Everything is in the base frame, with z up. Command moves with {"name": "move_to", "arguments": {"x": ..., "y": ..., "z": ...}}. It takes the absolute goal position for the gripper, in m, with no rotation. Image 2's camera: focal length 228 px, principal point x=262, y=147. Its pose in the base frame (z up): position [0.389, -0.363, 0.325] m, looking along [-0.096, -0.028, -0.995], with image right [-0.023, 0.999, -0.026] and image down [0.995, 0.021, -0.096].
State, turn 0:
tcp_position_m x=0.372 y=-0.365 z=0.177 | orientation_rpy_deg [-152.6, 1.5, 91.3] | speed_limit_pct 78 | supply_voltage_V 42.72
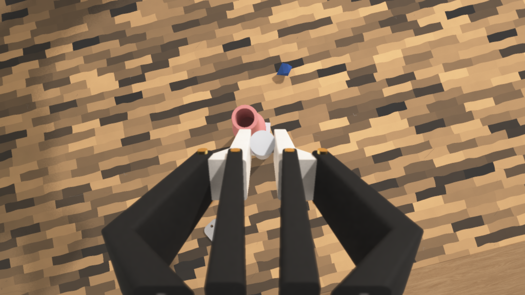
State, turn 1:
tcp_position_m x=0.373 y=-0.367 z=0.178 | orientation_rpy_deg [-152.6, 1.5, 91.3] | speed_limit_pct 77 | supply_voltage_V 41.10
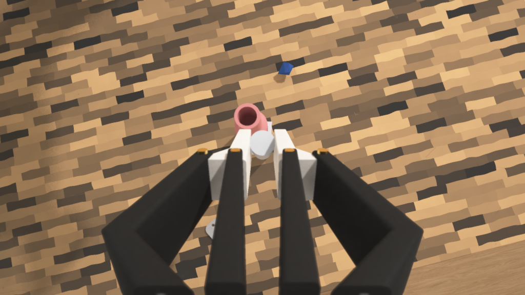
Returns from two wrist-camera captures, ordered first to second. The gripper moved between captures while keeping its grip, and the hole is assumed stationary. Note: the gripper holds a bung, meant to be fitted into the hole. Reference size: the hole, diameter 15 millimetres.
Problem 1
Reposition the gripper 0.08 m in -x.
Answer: {"name": "move_to", "arguments": {"x": 0.293, "y": -0.367, "z": 0.178}}
